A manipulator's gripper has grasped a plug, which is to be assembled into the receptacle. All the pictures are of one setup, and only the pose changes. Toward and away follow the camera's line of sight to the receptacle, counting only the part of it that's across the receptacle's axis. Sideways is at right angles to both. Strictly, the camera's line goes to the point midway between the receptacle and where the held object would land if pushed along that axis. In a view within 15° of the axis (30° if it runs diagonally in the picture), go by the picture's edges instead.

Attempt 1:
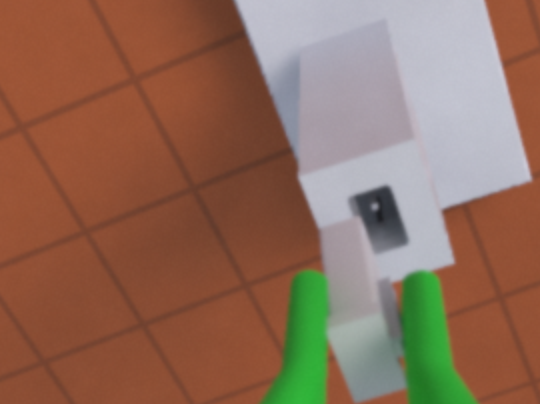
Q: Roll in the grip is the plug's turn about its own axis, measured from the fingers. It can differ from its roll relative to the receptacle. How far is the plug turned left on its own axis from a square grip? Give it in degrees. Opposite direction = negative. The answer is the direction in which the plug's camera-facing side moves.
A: +18
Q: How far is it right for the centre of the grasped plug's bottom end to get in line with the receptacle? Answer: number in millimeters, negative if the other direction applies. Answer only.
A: +3.7
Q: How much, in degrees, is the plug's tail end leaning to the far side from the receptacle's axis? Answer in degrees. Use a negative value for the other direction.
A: +2
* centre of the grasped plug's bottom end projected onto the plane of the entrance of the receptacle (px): [347, 230]
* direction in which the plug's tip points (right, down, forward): [-0.08, -0.55, 0.83]
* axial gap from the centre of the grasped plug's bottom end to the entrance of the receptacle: 4.8 mm

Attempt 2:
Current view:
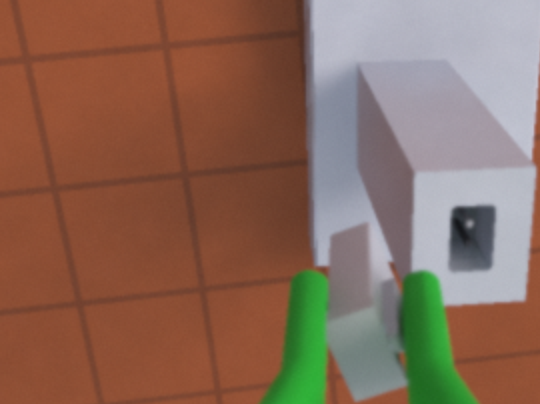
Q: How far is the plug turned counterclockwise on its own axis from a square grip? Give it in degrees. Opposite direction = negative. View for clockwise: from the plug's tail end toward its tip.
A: +21
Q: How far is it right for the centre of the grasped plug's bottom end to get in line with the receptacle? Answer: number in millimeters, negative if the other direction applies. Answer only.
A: +12.3
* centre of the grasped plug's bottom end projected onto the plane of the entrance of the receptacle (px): [361, 254]
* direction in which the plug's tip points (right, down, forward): [0.00, -0.49, 0.87]
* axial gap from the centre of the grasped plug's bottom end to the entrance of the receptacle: 0.5 mm

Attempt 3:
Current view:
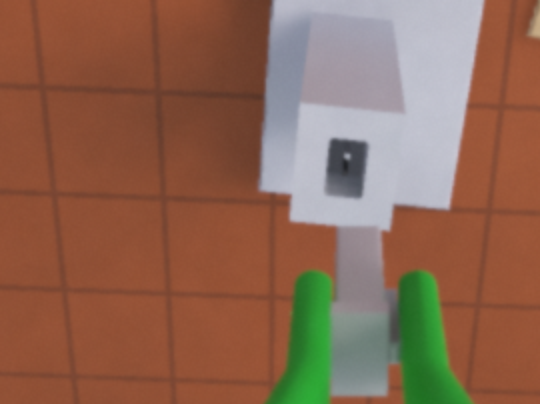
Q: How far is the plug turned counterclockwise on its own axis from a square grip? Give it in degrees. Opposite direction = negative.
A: 0
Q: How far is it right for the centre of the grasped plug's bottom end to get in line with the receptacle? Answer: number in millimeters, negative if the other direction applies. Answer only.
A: -1.5
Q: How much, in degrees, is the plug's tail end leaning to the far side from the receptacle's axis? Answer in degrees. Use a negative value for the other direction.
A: 0
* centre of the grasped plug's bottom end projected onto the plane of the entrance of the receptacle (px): [357, 176]
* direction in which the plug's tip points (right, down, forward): [0.00, -0.49, 0.87]
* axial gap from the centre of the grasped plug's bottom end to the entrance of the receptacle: 24.1 mm

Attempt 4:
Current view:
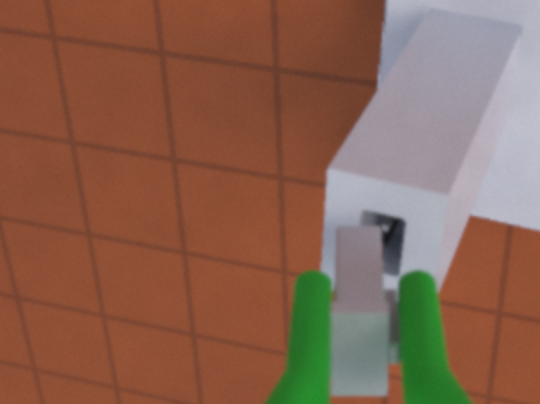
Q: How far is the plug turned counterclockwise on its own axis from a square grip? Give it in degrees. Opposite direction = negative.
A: 0
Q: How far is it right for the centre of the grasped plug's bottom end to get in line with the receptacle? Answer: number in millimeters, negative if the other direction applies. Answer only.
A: +1.6
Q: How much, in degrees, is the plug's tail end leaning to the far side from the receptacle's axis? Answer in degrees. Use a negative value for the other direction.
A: -14
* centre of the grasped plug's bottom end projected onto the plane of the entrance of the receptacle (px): [365, 243]
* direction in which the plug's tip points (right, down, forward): [0.00, -0.49, 0.87]
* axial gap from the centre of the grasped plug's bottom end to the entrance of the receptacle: 2.7 mm

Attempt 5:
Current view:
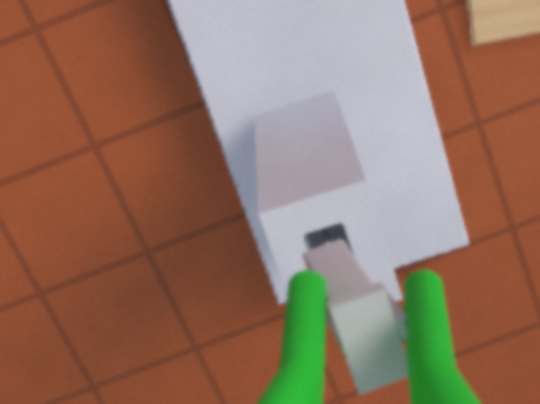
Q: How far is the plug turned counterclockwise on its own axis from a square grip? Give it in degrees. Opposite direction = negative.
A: +17
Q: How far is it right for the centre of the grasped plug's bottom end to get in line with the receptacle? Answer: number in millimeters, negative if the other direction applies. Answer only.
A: +0.5
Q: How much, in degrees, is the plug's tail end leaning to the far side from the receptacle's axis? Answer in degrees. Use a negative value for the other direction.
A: -4
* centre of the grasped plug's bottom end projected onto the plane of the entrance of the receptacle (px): [324, 239]
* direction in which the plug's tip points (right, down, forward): [-0.20, -0.33, 0.92]
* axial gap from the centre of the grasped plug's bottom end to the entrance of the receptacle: 11.8 mm

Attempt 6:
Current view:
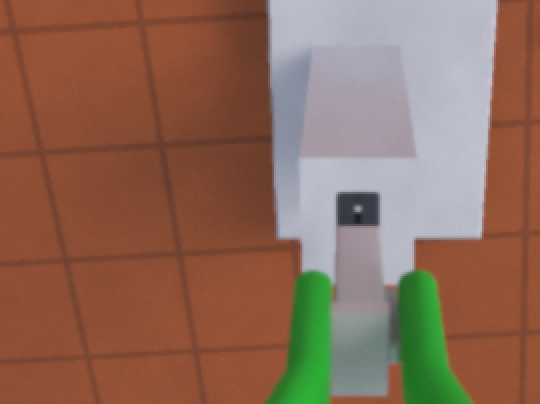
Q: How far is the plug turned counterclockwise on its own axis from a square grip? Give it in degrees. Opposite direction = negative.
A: 0
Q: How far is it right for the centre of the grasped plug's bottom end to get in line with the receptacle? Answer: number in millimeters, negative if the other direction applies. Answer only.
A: 0.0
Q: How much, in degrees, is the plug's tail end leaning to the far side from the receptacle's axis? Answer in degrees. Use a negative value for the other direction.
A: 0
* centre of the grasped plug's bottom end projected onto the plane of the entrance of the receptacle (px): [357, 223]
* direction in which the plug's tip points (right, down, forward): [0.00, -0.49, 0.87]
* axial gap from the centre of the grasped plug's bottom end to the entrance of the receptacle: 9.0 mm

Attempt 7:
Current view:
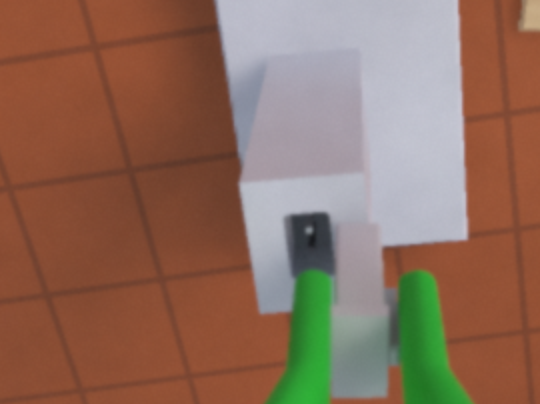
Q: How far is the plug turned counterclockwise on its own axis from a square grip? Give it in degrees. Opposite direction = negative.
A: 0
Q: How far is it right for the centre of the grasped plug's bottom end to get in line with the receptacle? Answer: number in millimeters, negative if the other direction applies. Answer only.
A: -5.5
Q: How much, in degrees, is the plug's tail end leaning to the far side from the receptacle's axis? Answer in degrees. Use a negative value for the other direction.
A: +1
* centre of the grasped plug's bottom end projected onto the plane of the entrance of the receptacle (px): [358, 248]
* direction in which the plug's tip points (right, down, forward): [0.00, -0.52, 0.85]
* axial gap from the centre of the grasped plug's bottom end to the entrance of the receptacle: 1.2 mm

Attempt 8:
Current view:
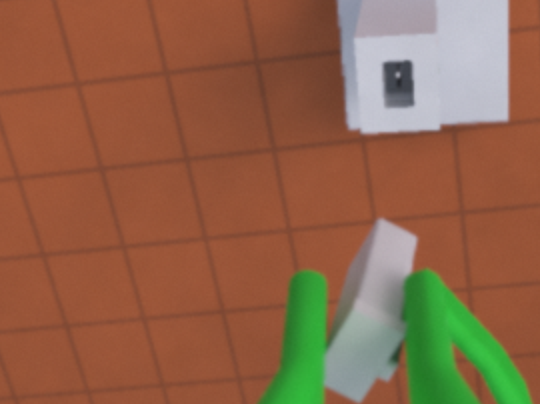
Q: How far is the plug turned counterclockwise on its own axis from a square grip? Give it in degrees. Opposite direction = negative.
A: -27
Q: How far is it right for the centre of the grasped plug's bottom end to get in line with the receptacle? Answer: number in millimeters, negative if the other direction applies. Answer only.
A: +0.3
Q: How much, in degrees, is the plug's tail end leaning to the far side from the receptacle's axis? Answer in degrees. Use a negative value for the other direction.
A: +1
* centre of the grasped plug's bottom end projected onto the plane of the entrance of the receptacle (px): [397, 70]
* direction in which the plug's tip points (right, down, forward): [0.14, -0.52, 0.84]
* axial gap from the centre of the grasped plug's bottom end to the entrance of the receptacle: 67.2 mm
